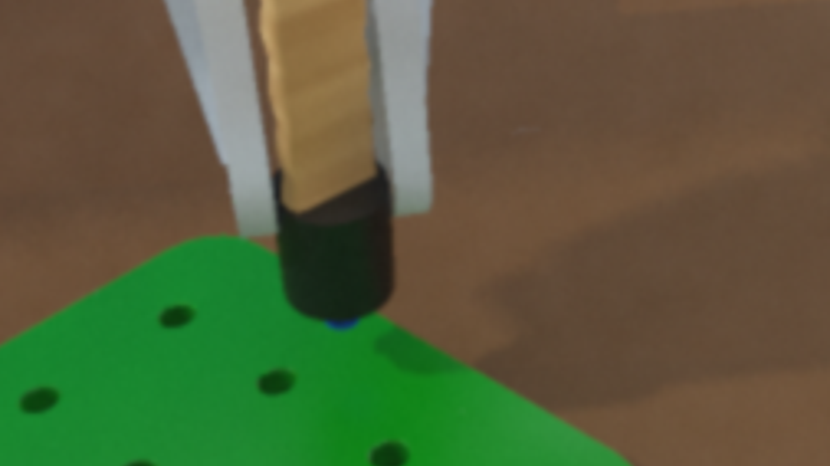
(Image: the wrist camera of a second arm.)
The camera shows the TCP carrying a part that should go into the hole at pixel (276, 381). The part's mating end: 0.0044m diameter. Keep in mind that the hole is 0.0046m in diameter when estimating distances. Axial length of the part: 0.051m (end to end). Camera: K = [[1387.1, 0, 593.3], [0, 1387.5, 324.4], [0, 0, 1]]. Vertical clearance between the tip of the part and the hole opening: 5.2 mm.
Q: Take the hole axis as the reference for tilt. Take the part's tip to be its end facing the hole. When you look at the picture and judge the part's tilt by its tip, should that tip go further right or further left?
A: The tip should go further right.

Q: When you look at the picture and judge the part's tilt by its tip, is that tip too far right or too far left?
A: The tip is too far left.

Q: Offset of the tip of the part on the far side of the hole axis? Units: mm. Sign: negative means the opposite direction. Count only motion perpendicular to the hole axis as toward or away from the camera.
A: 2.6

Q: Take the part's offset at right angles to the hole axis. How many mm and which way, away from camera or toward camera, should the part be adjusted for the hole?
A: 2.6 mm toward the camera.

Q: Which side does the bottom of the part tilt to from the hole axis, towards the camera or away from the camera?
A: Away

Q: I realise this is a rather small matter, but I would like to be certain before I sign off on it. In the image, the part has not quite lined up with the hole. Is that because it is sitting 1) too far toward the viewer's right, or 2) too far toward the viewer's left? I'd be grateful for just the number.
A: 1

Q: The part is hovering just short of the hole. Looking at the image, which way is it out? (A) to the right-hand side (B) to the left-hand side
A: A
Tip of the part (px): (342, 317)
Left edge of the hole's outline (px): (257, 385)
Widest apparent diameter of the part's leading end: 38 px
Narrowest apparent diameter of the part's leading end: 26 px
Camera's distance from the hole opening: 16.7 cm
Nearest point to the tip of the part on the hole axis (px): (268, 347)
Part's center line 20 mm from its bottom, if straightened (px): (314, 175)
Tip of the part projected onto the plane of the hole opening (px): (349, 350)
